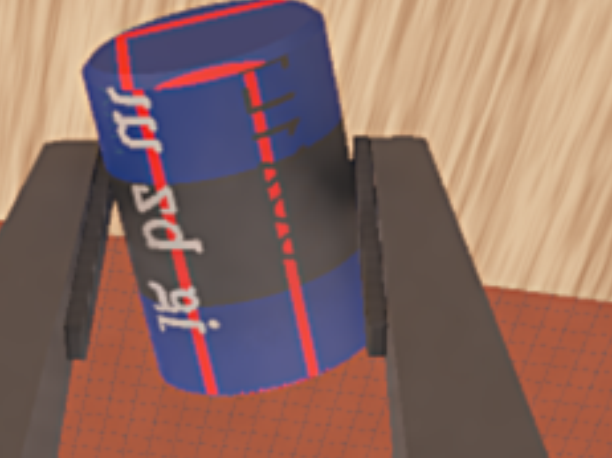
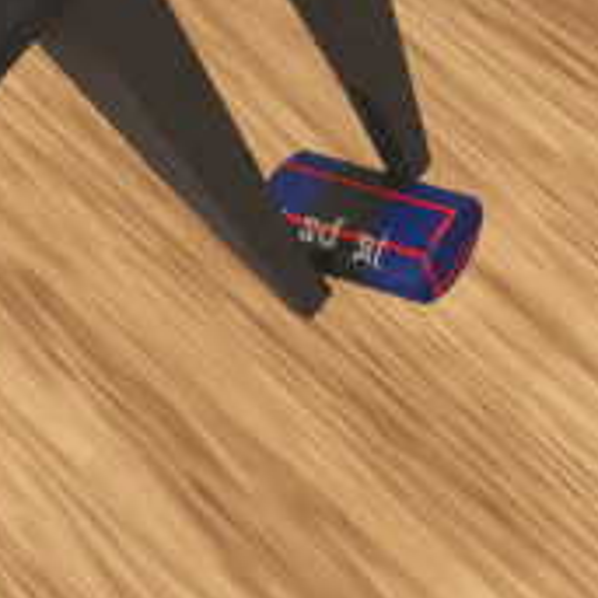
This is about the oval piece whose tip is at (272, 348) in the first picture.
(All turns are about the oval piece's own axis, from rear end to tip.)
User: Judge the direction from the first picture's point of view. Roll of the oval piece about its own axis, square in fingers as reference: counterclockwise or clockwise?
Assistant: Counterclockwise
